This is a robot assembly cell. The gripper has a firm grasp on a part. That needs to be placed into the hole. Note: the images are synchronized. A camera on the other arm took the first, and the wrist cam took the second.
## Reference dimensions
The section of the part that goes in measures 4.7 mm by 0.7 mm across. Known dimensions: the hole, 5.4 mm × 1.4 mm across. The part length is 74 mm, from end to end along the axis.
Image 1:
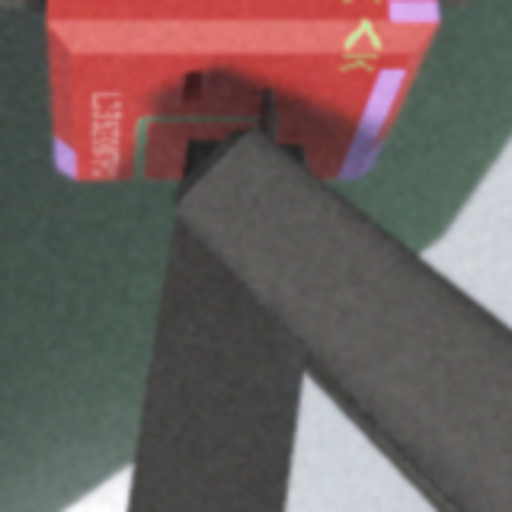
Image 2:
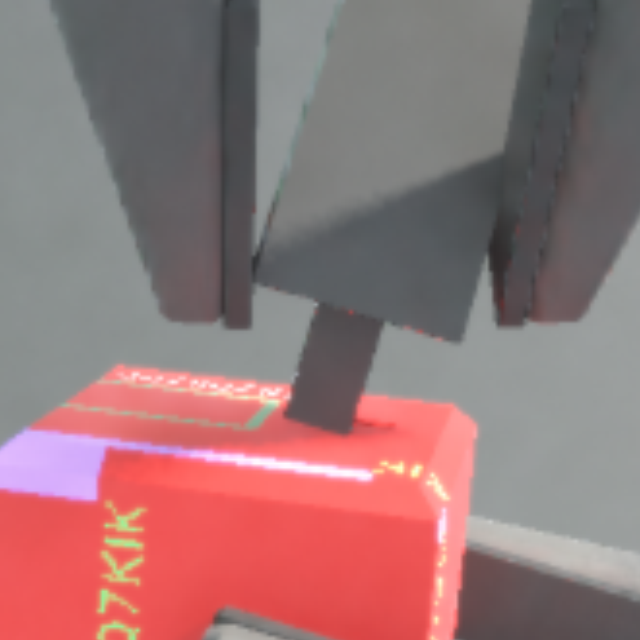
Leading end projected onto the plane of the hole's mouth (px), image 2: (315, 437)
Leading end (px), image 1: (271, 104)
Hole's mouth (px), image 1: (192, 87)
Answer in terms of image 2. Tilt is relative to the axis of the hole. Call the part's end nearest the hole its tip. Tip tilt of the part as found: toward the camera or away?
As found, the tip is tilted 10° toward the camera.
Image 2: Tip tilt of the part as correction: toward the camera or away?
As correction, the tip should be tilted 10° away from the camera.
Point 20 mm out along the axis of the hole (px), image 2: (378, 139)
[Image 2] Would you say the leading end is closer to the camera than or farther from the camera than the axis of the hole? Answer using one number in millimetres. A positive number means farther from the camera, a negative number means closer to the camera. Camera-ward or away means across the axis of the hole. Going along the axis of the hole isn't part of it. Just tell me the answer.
-5.8
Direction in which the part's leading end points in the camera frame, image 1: [0.19, -0.78, 0.60]
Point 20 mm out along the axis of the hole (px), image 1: (201, 349)
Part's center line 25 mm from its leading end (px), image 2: (422, 73)
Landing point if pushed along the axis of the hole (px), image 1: (270, 96)
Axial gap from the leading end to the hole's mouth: 0.7 mm
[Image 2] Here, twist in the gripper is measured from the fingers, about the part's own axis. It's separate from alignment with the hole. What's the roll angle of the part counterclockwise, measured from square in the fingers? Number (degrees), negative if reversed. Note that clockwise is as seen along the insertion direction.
2
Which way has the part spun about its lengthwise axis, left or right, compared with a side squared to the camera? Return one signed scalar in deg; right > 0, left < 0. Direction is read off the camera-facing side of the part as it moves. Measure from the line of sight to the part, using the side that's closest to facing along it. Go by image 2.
6
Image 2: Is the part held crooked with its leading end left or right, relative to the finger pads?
Left
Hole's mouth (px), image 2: (353, 421)
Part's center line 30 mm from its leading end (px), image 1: (213, 482)
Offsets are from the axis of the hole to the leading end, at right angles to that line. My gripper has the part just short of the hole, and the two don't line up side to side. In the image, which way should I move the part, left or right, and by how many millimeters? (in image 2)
Right, 2.6 mm
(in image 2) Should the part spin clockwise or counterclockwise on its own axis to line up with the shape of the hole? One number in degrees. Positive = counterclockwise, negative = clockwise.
-12
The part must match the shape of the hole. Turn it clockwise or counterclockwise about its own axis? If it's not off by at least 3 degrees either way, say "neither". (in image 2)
Clockwise
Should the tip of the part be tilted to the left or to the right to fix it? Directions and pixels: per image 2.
The tip should be tilted to the right.
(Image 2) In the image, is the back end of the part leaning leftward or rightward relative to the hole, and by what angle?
Rightward, 12°
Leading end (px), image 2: (315, 427)
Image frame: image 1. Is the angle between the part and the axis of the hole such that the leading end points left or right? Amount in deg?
Right, 10 degrees
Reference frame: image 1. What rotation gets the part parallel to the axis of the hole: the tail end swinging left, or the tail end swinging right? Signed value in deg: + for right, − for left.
10
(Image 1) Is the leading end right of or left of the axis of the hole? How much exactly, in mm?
Right, 5.9 mm
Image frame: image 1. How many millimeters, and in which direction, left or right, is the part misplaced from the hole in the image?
5.9 mm, right
